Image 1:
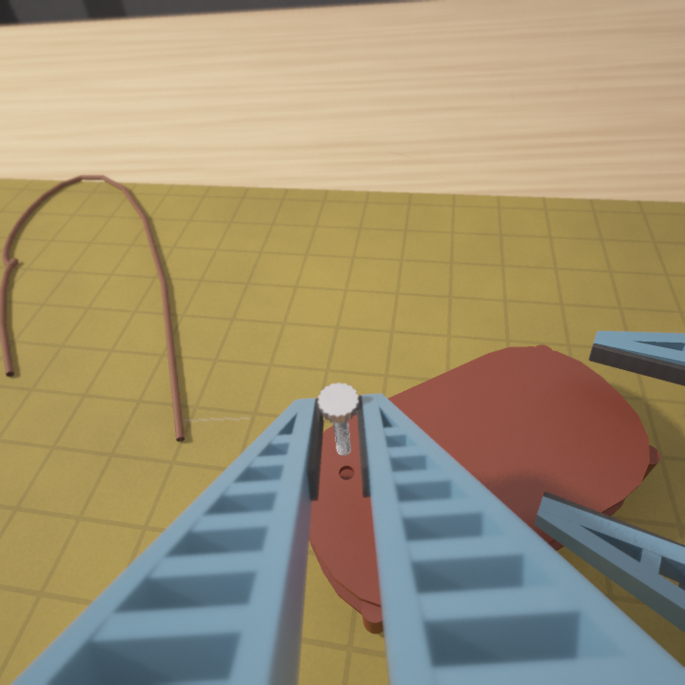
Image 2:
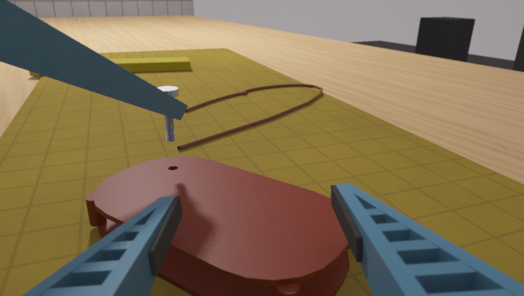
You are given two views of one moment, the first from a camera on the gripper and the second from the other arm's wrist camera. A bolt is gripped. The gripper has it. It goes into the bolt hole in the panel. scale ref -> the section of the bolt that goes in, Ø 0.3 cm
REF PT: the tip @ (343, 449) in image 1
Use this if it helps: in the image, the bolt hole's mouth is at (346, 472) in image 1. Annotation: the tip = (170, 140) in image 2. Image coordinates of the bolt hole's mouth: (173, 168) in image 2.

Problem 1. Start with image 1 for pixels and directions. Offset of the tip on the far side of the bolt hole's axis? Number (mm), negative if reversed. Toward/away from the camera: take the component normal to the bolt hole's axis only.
0.0
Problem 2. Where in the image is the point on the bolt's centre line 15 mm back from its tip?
(339, 407)
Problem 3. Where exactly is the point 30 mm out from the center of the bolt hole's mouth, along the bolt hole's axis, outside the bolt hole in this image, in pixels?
(337, 392)
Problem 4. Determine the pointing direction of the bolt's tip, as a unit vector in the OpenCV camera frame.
[0.06, 0.66, 0.75]
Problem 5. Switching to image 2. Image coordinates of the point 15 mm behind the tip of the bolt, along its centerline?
(167, 96)
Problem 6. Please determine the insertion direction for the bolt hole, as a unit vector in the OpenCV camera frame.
[-0.01, 0.92, 0.38]
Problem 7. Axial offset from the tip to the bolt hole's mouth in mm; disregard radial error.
10.1 mm
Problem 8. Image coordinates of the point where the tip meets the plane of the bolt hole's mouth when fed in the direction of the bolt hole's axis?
(173, 168)
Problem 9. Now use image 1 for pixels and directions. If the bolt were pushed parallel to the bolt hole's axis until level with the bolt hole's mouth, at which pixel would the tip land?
(346, 472)
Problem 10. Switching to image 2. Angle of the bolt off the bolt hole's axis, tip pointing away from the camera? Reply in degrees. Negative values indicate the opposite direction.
0
